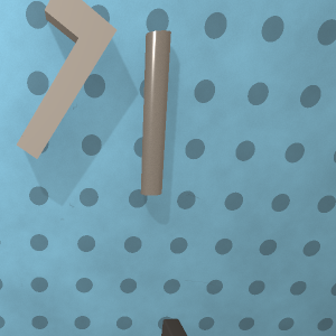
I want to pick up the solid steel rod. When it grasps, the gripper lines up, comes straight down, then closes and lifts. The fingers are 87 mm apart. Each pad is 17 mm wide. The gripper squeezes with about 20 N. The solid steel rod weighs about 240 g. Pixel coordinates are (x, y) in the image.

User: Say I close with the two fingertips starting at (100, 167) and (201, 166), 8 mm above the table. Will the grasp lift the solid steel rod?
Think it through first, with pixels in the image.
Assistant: Way in: clear.
The fingers overlap it by 10 mm from their tips.
Width at the pads: 18 mm
Once gripped, the pads press on it head-on.
Weight: about 240 g
Center of mass: (154, 120), 37 mm horizontally from the middle of where it's gripped
The pads can hold that.
Answer: Yes.
